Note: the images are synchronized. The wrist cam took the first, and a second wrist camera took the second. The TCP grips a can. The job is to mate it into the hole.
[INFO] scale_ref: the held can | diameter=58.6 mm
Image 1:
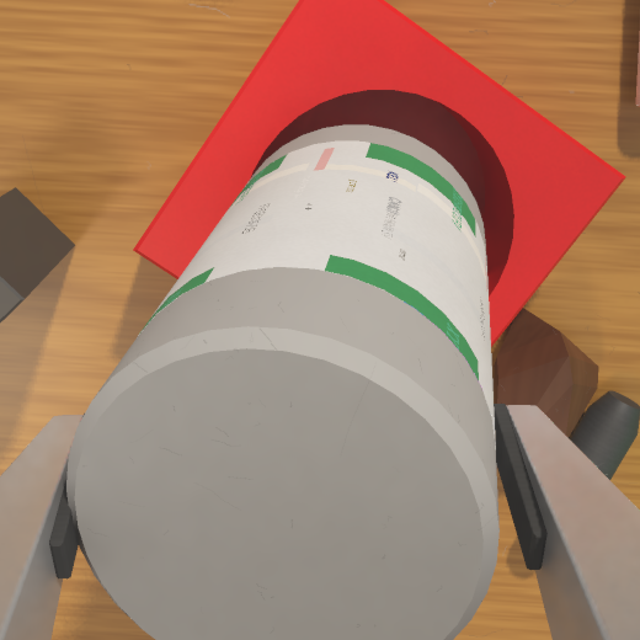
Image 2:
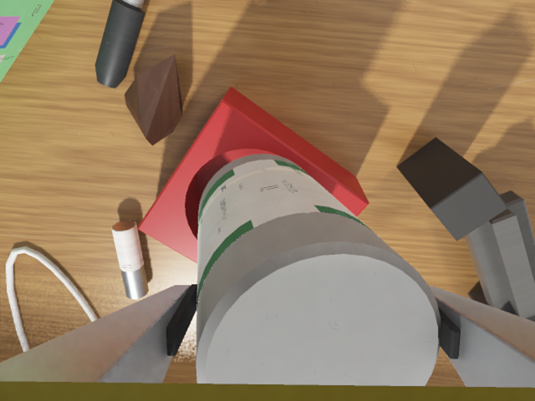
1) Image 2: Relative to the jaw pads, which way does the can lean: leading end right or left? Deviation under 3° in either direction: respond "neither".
left
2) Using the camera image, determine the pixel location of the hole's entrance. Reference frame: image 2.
(249, 211)
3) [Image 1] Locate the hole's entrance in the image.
(377, 227)
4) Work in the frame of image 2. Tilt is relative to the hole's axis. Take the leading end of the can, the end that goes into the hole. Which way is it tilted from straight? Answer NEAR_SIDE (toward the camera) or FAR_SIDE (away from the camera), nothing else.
FAR_SIDE
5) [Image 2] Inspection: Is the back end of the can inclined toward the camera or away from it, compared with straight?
The back end is inclined 9° toward the camera.
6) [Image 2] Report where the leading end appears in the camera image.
(260, 213)
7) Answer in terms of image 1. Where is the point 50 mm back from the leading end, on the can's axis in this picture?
(328, 342)
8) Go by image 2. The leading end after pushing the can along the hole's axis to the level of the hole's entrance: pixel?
(260, 206)
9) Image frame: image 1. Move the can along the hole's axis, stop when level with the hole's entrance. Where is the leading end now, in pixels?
(354, 239)
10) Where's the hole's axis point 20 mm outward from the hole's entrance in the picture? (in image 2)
(247, 231)
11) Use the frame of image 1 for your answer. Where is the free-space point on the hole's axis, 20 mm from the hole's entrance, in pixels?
(386, 247)
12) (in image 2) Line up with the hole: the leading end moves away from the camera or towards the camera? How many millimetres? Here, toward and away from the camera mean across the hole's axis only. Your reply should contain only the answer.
away, 3 mm
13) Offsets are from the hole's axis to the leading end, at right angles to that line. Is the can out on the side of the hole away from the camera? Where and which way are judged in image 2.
No
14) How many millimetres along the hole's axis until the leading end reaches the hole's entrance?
7 mm
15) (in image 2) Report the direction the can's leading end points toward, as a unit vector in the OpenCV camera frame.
[-0.16, -0.29, 0.94]
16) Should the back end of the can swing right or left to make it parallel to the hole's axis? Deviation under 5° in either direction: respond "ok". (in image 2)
left
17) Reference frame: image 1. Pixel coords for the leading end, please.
(357, 245)
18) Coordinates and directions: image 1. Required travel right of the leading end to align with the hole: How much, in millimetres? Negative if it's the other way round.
5
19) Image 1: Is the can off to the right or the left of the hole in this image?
The left
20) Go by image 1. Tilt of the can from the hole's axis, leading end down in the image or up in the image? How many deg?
up, 8°
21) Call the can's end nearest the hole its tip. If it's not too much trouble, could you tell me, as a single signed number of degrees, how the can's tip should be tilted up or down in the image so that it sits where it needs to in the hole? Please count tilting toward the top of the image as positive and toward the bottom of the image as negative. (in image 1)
-8°
